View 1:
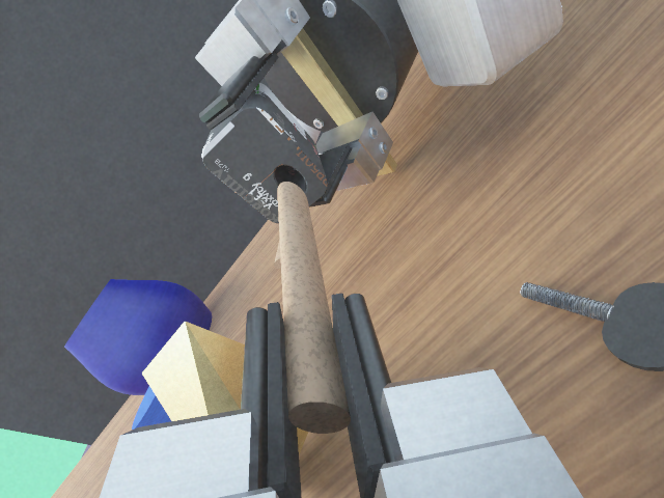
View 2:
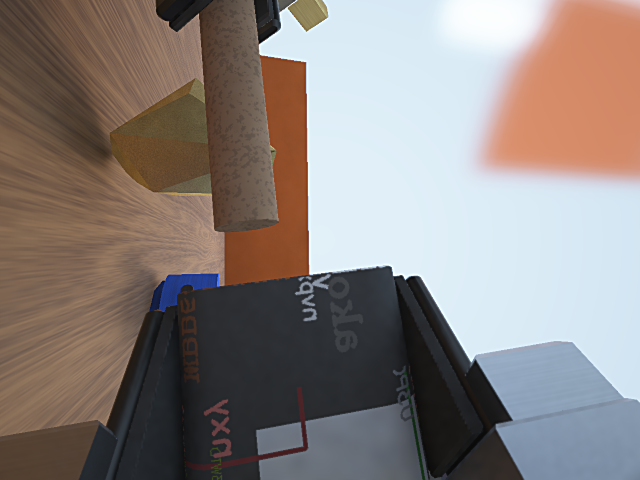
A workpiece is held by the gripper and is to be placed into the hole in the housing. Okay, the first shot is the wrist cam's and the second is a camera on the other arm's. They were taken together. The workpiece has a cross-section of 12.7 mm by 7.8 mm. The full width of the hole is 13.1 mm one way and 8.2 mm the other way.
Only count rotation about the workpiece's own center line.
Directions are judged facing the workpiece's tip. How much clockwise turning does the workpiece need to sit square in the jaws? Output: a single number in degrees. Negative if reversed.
-26
